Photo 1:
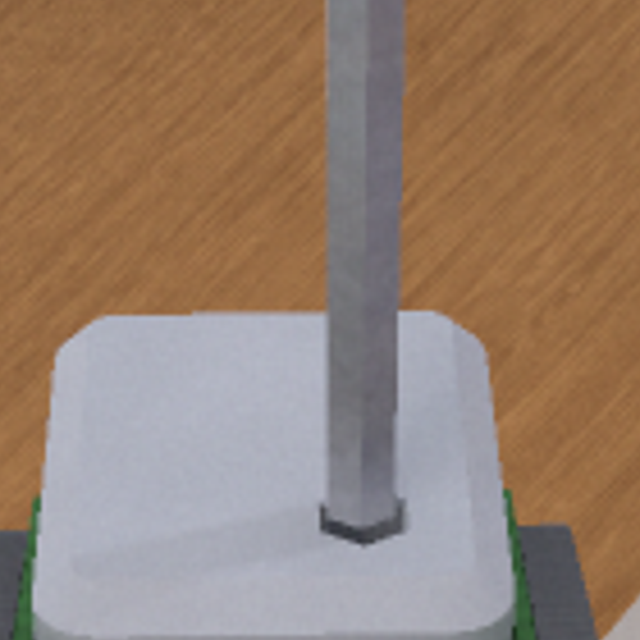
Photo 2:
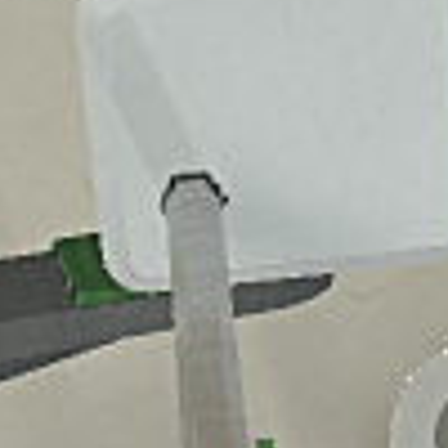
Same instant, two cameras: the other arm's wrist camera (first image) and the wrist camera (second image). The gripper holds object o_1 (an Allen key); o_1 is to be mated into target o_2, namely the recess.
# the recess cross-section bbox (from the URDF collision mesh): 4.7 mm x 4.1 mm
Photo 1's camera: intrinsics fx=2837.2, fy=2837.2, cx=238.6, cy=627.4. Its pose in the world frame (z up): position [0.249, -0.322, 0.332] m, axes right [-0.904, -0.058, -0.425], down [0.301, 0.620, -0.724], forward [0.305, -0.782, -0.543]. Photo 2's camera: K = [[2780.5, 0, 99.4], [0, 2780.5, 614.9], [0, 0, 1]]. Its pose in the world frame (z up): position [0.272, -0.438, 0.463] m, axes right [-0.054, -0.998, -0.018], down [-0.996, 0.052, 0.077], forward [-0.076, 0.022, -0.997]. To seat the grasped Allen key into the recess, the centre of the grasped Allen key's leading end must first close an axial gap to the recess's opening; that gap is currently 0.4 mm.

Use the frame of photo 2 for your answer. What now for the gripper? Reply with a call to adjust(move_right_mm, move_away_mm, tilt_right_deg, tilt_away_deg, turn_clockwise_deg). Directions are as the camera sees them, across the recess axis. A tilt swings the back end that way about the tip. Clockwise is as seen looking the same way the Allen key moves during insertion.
adjust(0.1, 0.2, 0, 0, 0)
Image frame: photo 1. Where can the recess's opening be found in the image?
[363, 515]
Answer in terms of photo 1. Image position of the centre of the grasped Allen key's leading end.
[359, 509]
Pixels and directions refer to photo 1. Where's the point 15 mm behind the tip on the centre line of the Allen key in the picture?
[362, 260]
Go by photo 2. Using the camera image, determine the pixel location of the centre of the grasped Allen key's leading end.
[192, 201]
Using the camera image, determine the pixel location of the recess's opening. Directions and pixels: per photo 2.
[193, 201]
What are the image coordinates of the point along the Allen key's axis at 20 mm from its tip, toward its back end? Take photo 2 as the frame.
[202, 303]
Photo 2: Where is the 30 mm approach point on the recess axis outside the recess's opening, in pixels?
[209, 362]
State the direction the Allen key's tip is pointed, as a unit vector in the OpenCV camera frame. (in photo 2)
[0.00, -0.48, 0.88]
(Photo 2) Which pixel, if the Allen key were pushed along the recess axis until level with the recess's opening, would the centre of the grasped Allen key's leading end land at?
[192, 199]
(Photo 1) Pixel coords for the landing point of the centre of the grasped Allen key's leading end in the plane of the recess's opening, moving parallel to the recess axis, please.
[359, 516]
